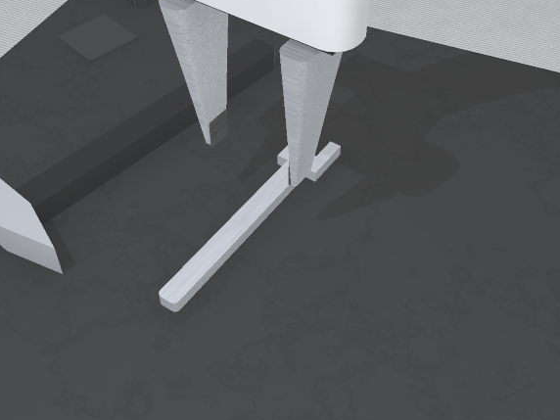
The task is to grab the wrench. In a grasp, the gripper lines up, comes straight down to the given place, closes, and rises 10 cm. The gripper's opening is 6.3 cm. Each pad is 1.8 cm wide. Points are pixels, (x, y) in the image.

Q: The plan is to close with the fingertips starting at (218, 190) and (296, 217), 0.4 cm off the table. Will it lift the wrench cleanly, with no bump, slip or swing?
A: Yes
